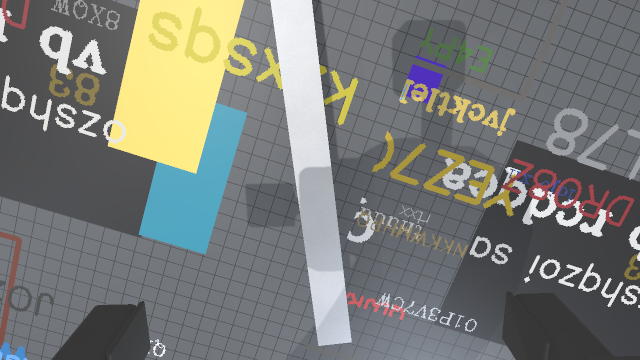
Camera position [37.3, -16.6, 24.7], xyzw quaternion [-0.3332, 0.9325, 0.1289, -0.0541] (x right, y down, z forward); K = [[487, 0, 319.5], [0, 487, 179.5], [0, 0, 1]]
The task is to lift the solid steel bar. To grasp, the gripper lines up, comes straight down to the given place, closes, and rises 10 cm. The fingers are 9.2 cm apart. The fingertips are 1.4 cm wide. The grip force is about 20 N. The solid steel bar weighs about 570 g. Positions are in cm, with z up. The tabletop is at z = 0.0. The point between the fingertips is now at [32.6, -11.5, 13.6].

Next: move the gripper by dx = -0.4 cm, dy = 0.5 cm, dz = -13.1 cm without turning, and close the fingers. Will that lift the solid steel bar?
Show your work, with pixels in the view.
Open fingertips: [230, 193] and [407, 189]
Their height above the table: 0.5 cm
Way in: clear.
The fingers overlap it by 1.9 cm from their tips.
Width at the pads: 1.8 cm
Once gripped, the pads press on it about 5° from head-on.
Weight: about 570 g
Center of mass: [314, 180], 0.8 cm horizontally from the middle of where it's gripped
The pads can hold that.
Answer: Yes

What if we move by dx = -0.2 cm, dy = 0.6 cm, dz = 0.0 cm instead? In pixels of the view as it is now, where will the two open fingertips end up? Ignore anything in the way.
[141, 345] and [492, 335]

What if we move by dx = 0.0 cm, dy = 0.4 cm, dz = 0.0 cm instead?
[140, 333] and [494, 324]
